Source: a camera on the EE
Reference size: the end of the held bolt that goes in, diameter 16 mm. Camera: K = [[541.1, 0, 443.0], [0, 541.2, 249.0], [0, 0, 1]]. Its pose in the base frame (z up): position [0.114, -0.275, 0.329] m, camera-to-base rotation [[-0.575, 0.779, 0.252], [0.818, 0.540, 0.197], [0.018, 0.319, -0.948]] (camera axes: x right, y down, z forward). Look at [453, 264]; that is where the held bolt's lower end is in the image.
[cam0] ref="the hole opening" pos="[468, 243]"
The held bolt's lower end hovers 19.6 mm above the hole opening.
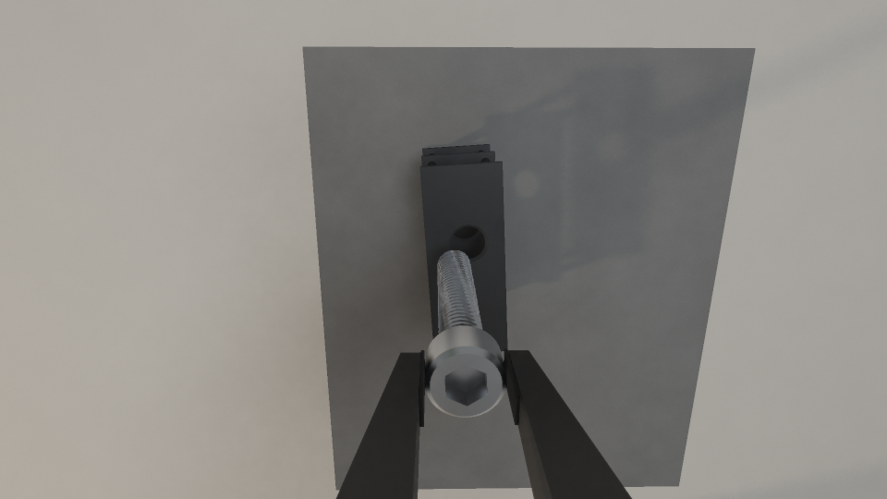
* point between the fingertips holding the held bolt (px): [464, 362]
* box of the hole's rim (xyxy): [451, 227, 485, 259]
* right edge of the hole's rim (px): [485, 241]
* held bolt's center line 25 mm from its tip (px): [455, 284]
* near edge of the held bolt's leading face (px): [451, 250]
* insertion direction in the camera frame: [-0.02, -0.32, 0.95]
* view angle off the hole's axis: 18°
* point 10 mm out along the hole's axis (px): [469, 249]
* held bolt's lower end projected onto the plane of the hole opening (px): [452, 251]
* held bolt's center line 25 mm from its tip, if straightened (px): [455, 284]
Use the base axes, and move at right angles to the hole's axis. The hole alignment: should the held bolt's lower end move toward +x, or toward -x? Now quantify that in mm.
8.2 mm -x
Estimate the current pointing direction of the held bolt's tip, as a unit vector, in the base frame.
[0.00, 0.00, -1.00]
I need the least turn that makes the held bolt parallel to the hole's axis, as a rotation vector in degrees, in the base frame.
[0, 0, 0]
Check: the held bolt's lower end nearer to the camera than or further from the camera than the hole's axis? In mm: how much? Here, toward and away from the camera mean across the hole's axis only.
2.9 mm further
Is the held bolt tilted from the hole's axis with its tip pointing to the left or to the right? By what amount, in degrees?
0°
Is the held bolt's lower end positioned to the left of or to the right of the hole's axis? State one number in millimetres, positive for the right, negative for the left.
-8.8
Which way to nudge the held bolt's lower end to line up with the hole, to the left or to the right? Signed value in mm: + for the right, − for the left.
8.8
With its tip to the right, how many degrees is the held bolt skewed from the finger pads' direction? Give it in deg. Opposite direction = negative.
0
